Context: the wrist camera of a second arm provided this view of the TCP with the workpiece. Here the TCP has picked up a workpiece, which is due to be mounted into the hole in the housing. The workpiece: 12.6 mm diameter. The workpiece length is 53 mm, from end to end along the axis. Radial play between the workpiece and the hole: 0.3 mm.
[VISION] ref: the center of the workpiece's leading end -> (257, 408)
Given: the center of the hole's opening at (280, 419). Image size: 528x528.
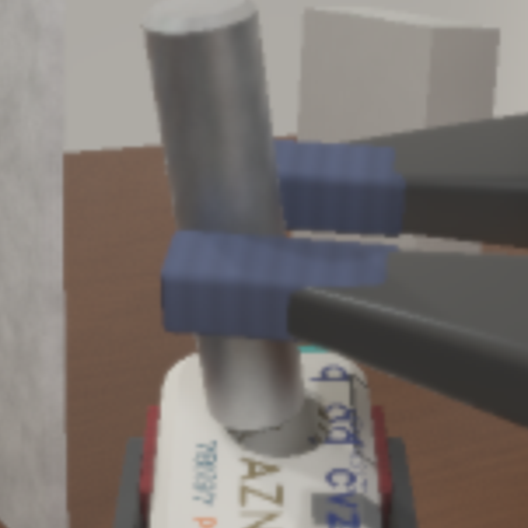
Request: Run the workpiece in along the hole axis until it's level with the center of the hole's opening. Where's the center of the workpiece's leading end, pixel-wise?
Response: (257, 417)

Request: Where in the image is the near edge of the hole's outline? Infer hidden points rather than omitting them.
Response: (280, 454)

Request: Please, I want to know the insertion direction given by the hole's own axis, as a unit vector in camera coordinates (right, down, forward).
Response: [0.00, 0.75, 0.66]

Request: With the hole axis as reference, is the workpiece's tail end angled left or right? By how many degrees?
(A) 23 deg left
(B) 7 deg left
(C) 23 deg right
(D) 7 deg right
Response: B

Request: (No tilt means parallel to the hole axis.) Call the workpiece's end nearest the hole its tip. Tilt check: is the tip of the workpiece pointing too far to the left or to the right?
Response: right

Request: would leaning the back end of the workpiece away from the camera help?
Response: no

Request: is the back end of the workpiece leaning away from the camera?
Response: yes

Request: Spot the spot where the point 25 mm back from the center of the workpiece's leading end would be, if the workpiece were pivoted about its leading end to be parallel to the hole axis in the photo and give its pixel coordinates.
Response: (256, 244)

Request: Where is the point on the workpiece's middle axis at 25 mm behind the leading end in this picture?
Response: (231, 235)

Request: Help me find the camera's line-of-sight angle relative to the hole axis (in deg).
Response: 49

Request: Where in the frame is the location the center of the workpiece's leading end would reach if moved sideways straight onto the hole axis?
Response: (280, 410)

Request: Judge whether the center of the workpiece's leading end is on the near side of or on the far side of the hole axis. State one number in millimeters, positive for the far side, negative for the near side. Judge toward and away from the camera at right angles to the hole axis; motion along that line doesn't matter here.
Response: 0

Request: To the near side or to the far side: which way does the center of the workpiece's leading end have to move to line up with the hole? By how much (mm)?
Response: 0 mm

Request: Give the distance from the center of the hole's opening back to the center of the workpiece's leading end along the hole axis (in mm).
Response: 2
